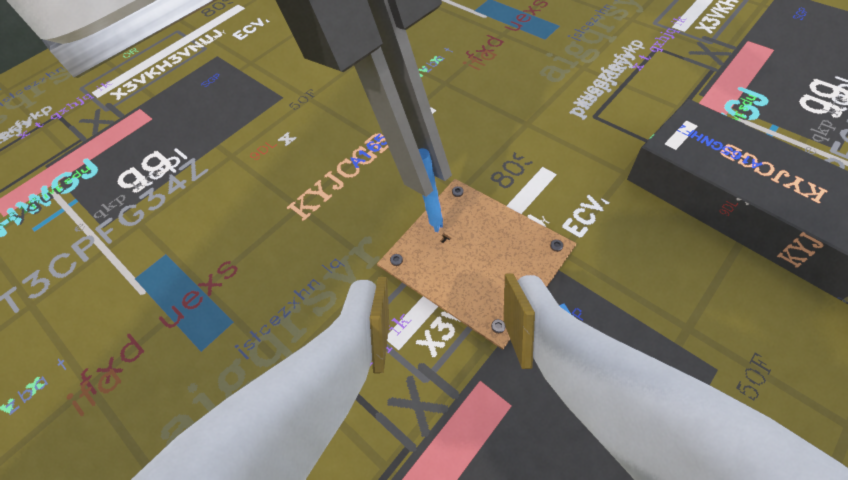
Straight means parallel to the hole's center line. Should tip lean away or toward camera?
away
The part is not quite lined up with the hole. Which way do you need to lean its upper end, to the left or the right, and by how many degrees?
To the right, 4.2°
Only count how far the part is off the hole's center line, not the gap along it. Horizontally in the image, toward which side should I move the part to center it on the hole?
The right.
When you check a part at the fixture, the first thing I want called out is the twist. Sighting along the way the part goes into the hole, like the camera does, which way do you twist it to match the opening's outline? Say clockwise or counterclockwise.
clockwise
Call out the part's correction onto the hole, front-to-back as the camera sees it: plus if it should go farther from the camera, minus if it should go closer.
-2 mm
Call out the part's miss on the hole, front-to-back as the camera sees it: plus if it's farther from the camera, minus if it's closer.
+2 mm
